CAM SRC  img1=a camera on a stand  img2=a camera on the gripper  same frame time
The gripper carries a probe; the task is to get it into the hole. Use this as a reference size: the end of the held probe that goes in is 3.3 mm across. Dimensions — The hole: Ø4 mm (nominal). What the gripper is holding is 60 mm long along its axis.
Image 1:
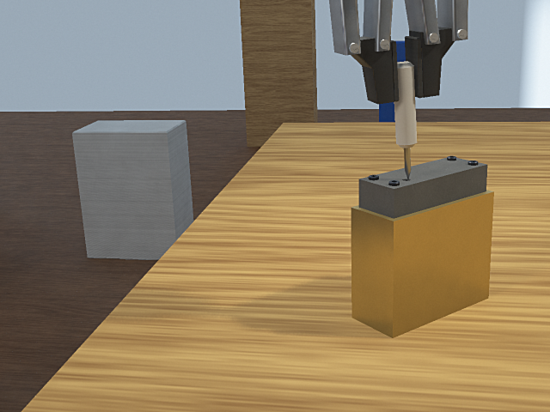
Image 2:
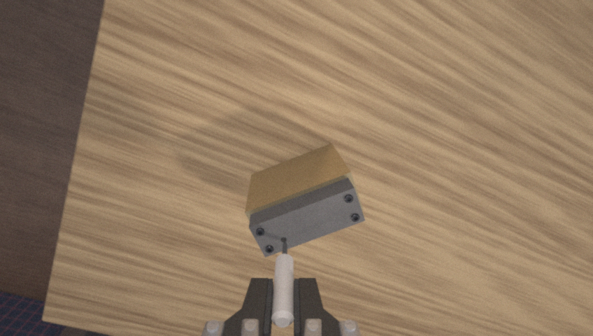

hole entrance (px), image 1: [406, 179]
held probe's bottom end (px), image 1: [408, 179]
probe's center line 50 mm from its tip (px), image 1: [403, 82]
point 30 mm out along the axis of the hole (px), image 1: [407, 122]
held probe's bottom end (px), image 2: [285, 240]
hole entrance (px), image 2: [283, 240]
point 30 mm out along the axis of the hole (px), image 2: [285, 273]
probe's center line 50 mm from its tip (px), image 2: [283, 304]
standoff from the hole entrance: 0.2 mm
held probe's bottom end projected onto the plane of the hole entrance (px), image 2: [285, 240]
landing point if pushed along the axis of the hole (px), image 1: [408, 179]

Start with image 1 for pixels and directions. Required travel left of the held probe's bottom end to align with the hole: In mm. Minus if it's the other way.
+0.9

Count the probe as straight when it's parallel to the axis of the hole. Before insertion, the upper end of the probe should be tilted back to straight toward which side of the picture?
Right

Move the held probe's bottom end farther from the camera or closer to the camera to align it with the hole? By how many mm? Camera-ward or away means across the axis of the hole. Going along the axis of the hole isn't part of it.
closer, 0.2 mm

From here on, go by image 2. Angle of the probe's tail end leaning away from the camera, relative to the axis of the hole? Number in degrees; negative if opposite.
0
